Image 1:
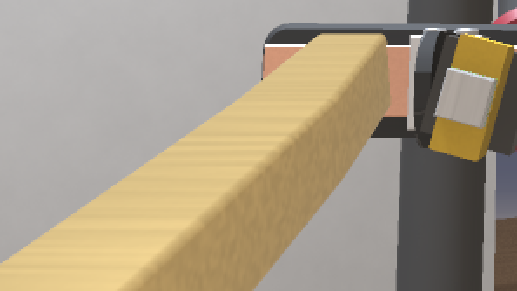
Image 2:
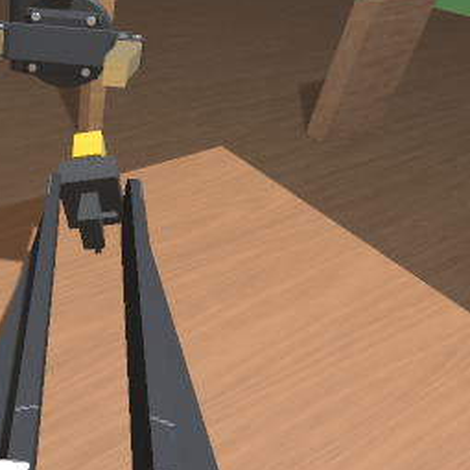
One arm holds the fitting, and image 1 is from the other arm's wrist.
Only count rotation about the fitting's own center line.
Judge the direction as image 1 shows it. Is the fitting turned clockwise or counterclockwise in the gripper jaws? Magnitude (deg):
Clockwise, 14°

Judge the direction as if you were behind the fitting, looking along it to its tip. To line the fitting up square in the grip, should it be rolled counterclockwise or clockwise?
Clockwise

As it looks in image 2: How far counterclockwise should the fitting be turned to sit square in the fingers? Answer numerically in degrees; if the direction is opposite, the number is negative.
-14

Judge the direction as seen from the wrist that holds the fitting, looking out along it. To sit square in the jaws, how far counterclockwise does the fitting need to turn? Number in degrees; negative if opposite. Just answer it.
-14
